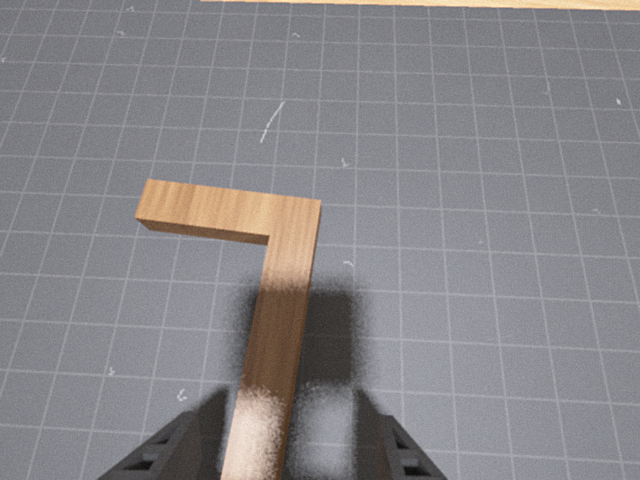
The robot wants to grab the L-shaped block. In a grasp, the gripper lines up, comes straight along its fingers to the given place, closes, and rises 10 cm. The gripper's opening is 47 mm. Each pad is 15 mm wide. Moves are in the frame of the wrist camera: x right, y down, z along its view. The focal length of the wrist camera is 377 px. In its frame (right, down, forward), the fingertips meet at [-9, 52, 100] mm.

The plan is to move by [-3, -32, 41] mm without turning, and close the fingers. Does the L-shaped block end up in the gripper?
Yes
